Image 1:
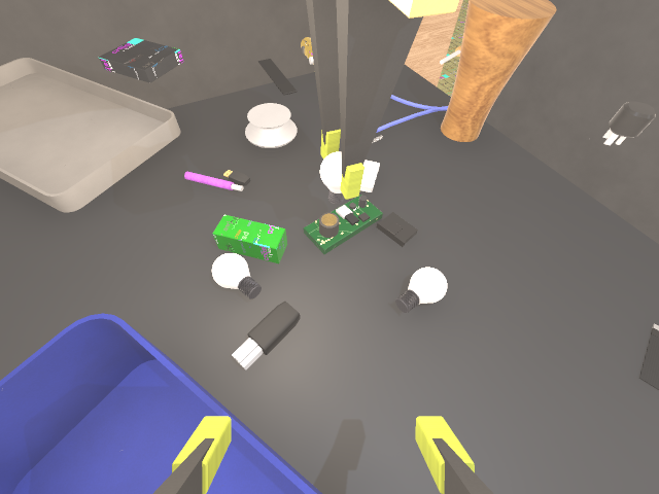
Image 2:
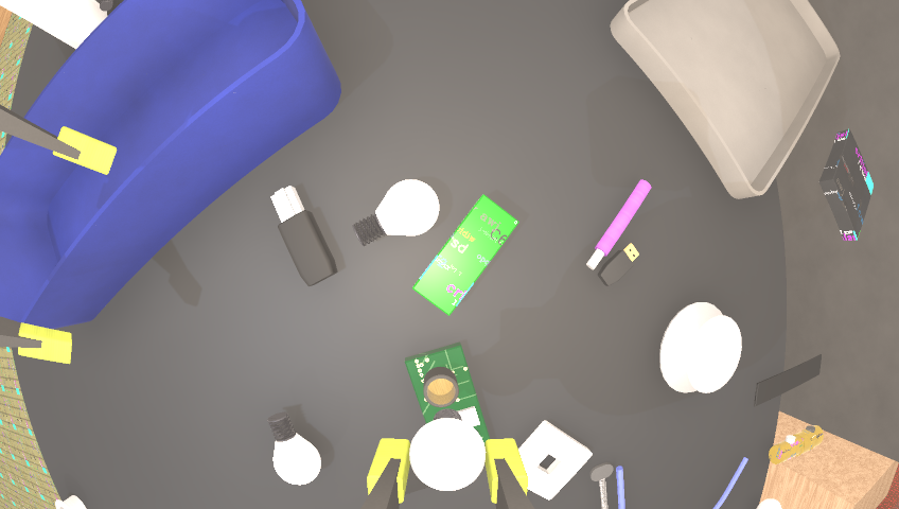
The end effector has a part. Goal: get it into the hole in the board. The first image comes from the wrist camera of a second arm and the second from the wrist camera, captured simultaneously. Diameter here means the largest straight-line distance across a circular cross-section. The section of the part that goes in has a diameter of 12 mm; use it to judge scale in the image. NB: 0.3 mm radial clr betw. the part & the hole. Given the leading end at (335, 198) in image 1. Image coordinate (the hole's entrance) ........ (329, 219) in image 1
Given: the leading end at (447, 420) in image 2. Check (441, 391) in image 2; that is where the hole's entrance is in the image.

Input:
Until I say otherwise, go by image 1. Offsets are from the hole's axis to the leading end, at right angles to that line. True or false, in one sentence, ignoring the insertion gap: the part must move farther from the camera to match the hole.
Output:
False, it must not move farther from the camera.

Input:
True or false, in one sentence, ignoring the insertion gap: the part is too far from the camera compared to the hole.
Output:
True, it is too far from the camera.

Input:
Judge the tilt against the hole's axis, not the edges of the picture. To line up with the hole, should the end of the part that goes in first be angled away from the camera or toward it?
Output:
toward

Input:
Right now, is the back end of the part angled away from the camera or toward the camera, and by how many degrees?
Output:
Toward the camera, 3 degrees

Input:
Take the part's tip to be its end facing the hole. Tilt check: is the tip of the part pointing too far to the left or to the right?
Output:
left
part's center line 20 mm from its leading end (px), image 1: (338, 179)
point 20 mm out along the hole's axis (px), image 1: (330, 202)
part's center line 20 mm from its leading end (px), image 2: (447, 444)
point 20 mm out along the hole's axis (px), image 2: (443, 409)
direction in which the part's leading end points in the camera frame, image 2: [0.00, -0.01, 1.00]
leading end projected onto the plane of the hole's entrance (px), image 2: (445, 402)
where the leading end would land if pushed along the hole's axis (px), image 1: (334, 216)
